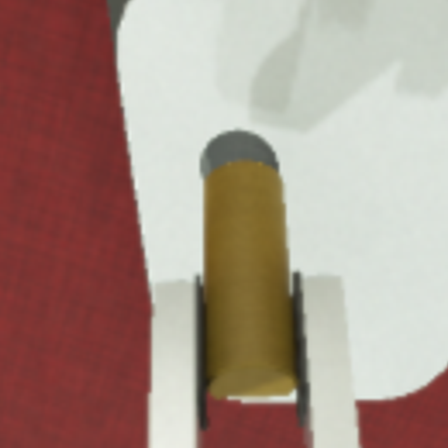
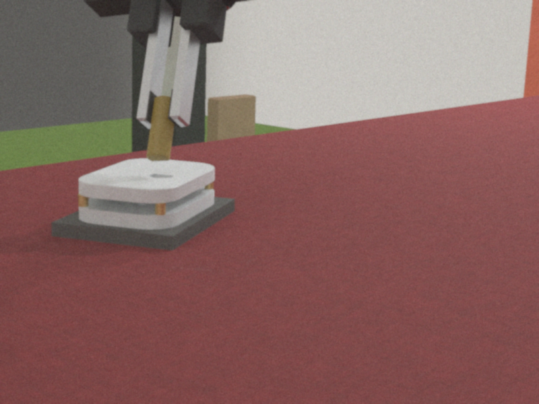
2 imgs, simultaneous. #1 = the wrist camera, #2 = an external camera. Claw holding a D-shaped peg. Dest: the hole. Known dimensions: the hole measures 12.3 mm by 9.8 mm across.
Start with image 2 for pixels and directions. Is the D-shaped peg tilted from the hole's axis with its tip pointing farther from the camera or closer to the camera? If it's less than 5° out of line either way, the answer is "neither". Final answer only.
closer
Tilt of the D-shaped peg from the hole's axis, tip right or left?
left
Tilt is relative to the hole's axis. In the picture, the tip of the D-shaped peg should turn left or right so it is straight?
right
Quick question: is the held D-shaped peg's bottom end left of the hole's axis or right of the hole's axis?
left
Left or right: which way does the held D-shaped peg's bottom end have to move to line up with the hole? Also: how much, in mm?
1.7 mm right
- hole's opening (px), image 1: [239, 167]
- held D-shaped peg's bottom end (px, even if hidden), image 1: [243, 184]
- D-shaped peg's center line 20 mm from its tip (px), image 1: [248, 302]
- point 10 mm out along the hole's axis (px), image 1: [230, 191]
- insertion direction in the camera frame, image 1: [0.15, -0.46, 0.88]
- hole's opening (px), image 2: [161, 175]
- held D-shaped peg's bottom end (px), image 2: [157, 159]
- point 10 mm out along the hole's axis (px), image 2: [161, 156]
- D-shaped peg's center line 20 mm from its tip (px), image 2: [162, 122]
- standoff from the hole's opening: 8.5 mm
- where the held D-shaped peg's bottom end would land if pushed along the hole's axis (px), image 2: [157, 175]
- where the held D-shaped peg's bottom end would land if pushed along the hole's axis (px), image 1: [249, 164]
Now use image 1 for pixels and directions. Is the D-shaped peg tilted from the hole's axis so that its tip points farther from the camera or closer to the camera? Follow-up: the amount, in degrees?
27° closer
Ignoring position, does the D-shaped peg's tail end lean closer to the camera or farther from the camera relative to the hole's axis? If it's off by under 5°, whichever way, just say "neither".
farther
